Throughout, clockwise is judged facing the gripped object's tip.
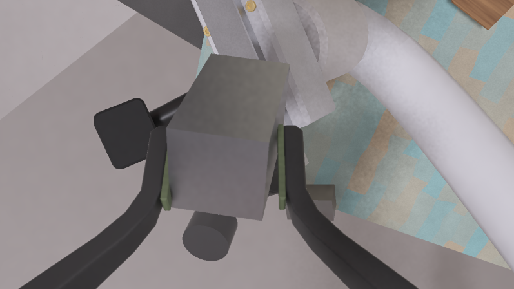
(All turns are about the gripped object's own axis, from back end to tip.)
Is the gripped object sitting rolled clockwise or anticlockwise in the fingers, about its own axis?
anticlockwise
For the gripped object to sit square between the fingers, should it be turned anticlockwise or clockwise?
clockwise
